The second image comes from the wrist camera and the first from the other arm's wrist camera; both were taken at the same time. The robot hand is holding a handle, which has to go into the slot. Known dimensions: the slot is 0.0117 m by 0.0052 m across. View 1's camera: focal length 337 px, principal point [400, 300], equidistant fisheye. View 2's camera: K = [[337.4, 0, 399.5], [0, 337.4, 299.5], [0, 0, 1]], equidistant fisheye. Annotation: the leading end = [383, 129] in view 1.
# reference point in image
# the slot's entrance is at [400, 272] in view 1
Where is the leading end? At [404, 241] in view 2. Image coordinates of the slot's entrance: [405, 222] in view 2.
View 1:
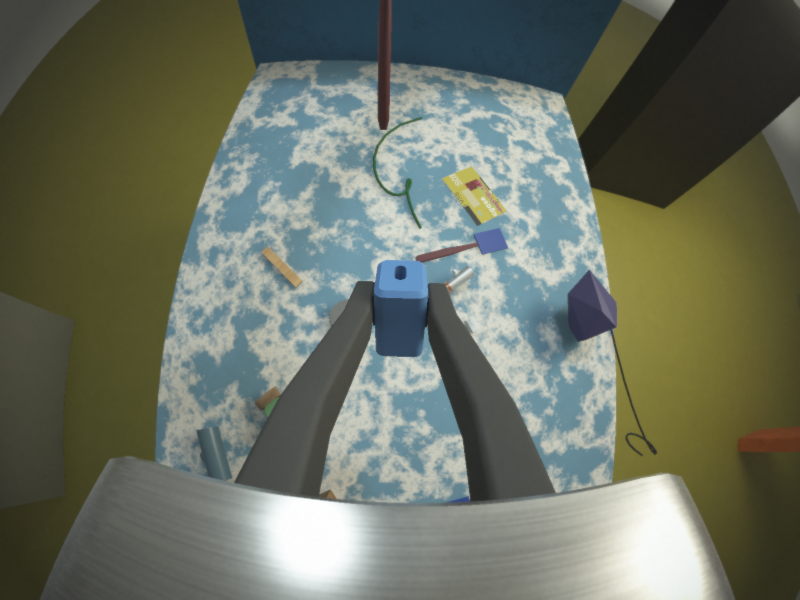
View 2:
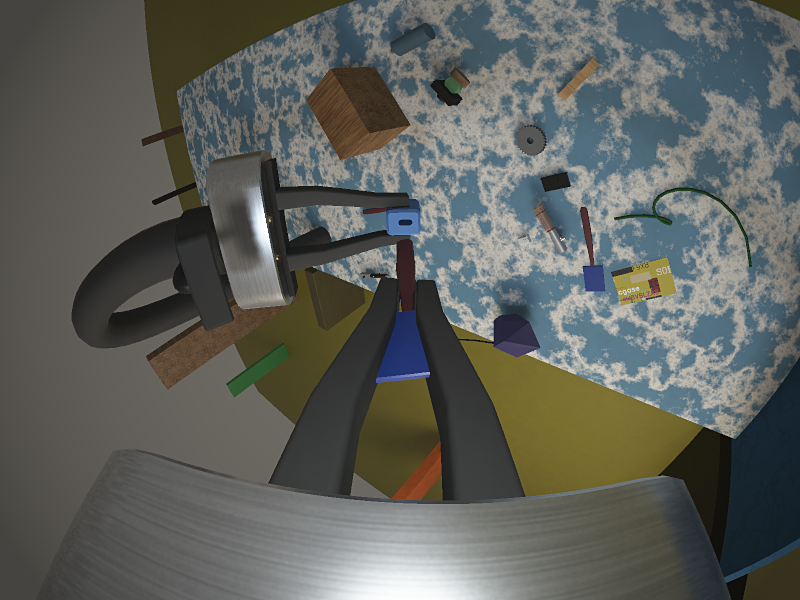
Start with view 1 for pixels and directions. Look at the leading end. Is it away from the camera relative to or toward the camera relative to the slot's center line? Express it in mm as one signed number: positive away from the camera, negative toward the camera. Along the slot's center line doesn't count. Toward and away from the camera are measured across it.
0.3
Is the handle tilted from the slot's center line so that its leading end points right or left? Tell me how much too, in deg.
0°
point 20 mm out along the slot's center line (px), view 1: [401, 231]
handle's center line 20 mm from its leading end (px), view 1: [383, 75]
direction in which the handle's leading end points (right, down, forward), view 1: [-0.02, 0.81, 0.58]
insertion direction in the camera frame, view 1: [-0.02, 0.80, 0.60]
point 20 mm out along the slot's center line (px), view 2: [405, 230]
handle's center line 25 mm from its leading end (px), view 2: [405, 256]
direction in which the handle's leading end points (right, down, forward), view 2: [0.00, -0.52, 0.85]
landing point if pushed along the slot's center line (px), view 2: [405, 213]
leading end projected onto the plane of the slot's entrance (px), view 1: [383, 271]
